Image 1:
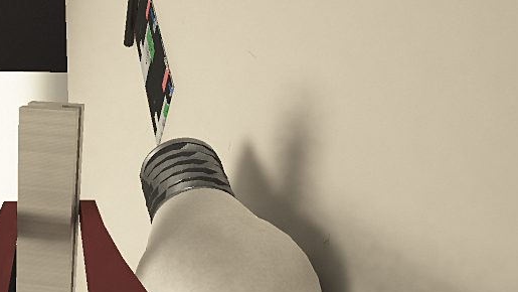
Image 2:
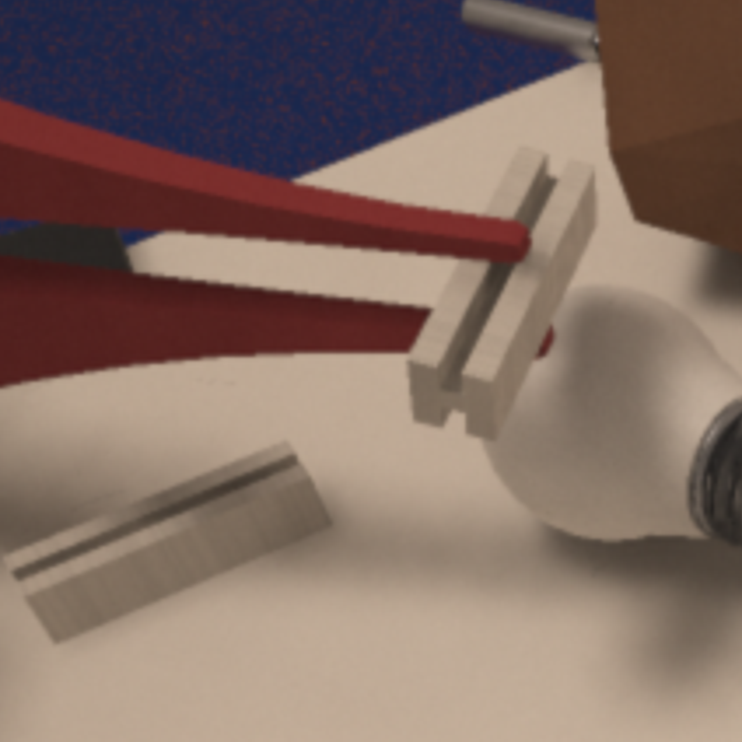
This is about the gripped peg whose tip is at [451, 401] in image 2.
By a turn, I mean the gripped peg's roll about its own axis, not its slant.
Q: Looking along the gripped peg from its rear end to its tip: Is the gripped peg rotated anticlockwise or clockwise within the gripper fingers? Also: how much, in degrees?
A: 11.5° anticlockwise
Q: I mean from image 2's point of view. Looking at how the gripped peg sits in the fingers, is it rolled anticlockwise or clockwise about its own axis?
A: Clockwise
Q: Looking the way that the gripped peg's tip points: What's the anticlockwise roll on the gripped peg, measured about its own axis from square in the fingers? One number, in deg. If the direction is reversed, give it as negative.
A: 11.5
